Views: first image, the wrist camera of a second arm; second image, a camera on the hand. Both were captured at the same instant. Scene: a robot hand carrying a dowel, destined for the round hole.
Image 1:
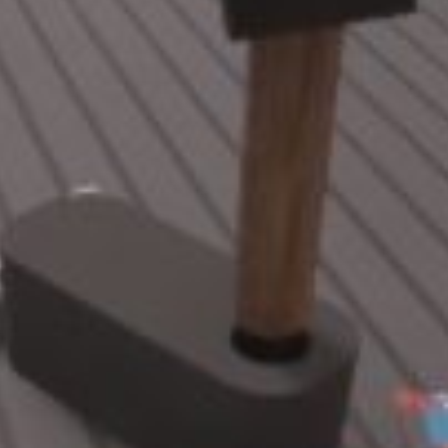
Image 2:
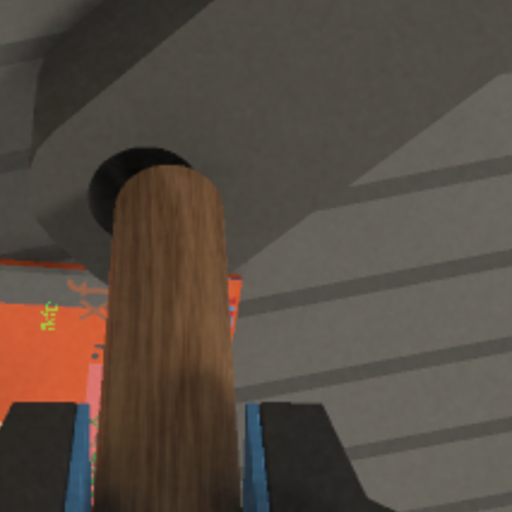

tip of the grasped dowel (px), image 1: (271, 312)
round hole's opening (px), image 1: (270, 340)
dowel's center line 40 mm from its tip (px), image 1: (293, 69)
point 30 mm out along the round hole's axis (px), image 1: (291, 166)
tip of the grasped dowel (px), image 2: (169, 212)
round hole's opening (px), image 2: (145, 196)
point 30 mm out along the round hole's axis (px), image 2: (152, 353)
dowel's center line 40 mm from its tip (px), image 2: (167, 433)
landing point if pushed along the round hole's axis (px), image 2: (168, 197)
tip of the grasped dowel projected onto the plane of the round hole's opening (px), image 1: (268, 330)
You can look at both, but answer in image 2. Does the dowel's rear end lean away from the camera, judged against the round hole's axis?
no
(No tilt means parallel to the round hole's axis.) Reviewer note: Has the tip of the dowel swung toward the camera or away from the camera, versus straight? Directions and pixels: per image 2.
The tip has swung 2.1° away from the camera.
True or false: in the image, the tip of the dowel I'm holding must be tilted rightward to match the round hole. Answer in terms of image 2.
False
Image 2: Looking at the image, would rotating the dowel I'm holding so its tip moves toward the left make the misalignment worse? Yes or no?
No
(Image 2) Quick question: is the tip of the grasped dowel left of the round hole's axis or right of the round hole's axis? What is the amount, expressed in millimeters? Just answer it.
right, 2.7 mm
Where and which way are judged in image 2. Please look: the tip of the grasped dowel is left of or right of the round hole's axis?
right
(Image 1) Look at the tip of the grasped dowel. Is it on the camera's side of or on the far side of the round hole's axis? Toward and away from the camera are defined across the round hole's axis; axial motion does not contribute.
far side
